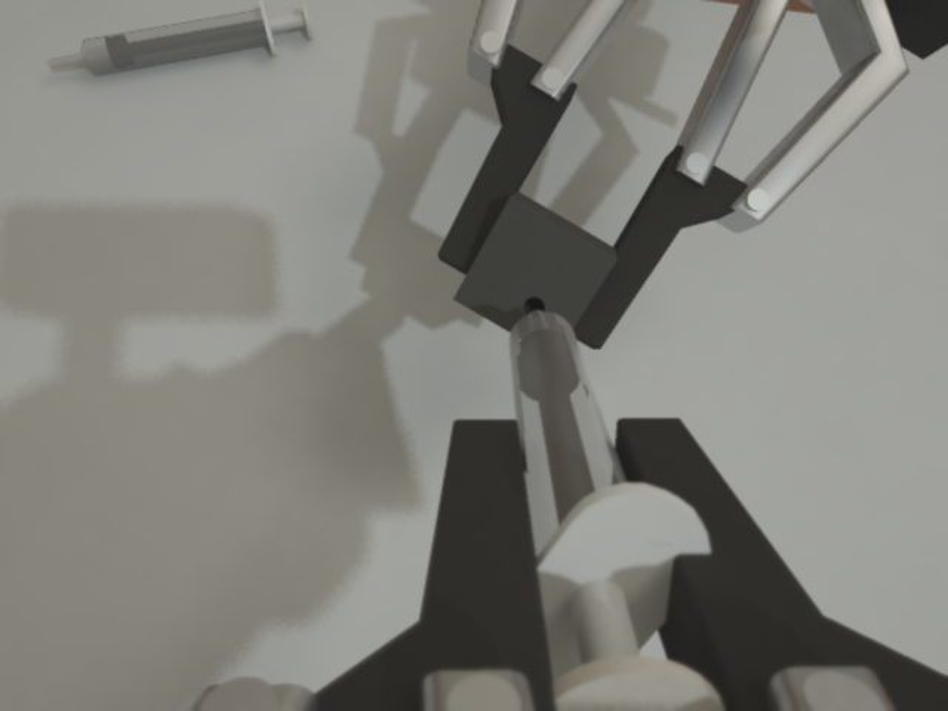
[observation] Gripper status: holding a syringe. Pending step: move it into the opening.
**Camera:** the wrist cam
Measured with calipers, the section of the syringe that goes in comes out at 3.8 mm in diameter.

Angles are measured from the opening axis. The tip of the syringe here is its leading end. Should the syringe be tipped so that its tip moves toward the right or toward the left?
Its tip should move toward the right.

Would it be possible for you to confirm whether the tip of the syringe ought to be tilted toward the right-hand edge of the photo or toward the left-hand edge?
It ought to be tilted toward the right-hand edge.

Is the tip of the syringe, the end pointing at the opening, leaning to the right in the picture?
No

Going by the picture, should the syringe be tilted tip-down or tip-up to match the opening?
tip-down

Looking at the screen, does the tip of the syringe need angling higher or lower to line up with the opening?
Lower

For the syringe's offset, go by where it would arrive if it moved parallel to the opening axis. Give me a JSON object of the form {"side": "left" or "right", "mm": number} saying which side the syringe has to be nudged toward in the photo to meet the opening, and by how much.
{"side": "left", "mm": 1.1}

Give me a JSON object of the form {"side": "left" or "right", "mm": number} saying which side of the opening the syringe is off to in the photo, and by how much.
{"side": "right", "mm": 1.1}

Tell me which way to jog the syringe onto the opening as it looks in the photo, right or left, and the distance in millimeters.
Left, 1.1 millimeters
